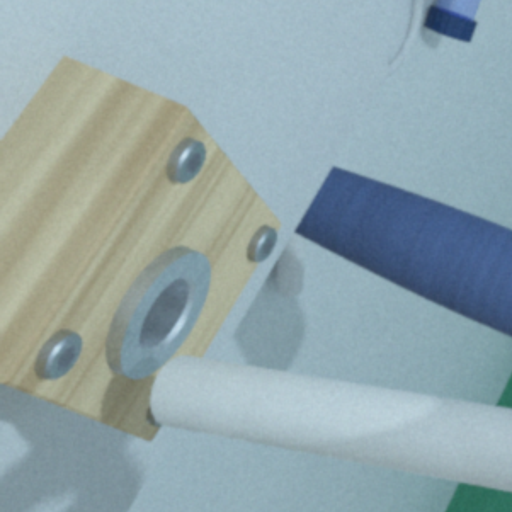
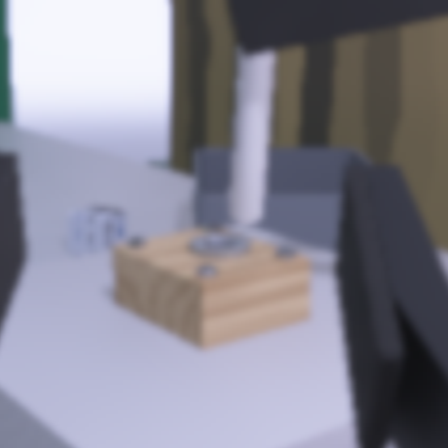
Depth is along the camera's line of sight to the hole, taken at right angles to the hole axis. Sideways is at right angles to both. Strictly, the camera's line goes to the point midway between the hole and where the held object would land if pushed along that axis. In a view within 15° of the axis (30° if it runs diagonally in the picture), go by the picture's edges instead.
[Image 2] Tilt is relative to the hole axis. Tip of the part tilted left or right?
Left
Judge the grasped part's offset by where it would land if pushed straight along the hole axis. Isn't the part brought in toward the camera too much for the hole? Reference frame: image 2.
No
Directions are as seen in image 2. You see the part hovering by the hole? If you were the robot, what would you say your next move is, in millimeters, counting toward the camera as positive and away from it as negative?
+4.3 mm
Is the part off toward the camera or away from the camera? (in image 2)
away from the camera
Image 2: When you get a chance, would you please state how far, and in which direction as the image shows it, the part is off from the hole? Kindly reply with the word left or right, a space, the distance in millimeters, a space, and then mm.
right 7.6 mm
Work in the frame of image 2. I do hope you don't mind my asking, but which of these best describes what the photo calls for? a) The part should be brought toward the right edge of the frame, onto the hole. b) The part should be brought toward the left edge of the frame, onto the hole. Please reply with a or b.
b
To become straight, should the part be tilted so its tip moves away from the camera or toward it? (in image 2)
It should be tilted so its tip moves toward the camera.
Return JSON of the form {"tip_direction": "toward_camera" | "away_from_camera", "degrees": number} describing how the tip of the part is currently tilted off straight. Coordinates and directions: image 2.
{"tip_direction": "away_from_camera", "degrees": 21}
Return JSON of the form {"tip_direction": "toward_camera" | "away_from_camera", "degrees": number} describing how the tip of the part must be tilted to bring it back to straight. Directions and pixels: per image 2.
{"tip_direction": "toward_camera", "degrees": 21}
